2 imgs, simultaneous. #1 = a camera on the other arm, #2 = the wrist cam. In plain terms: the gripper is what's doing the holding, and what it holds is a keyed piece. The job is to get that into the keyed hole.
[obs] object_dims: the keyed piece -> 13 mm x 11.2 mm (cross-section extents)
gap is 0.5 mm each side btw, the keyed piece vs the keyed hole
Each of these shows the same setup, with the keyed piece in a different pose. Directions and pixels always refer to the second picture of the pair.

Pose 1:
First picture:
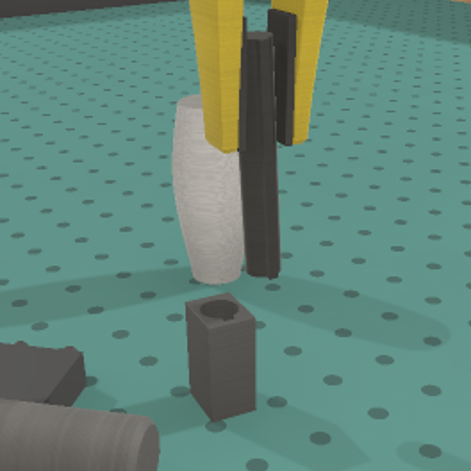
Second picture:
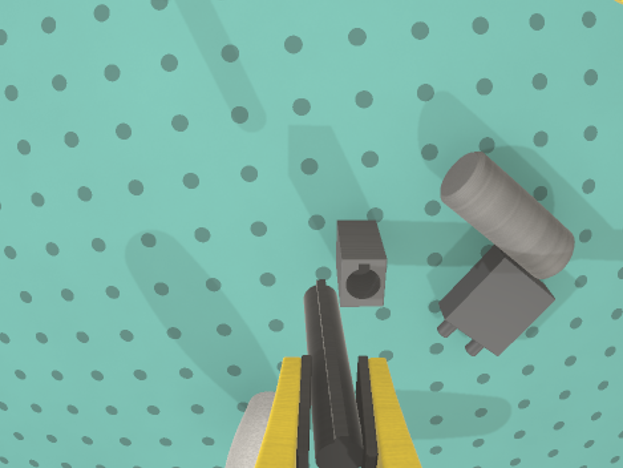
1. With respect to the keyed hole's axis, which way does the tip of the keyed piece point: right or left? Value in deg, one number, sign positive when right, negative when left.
-3
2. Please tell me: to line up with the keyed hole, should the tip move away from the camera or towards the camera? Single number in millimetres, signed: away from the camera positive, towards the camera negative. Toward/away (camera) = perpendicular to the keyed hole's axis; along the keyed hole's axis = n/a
2.2
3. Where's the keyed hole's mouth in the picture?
(363, 284)
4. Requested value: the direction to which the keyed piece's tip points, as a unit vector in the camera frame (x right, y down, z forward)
[-0.05, -0.31, 0.95]

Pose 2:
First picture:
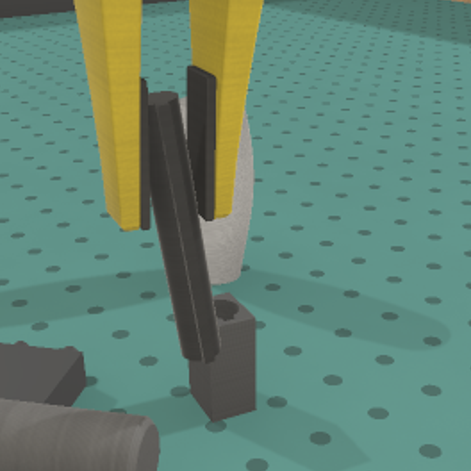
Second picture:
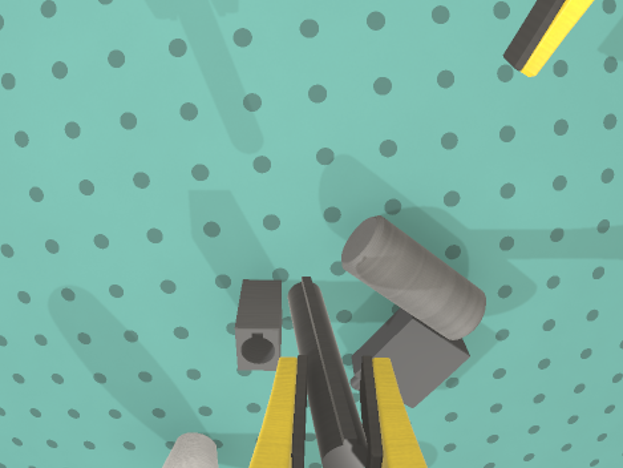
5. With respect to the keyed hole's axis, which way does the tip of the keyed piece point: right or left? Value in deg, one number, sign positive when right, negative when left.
-7
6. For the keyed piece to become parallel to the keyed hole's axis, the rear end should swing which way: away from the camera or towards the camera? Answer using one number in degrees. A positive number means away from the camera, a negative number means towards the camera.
-1
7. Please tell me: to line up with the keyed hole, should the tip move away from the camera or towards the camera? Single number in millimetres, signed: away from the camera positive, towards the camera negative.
25.9
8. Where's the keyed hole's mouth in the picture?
(257, 350)
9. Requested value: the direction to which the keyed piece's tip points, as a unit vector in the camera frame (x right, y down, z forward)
[-0.14, -0.34, 0.93]
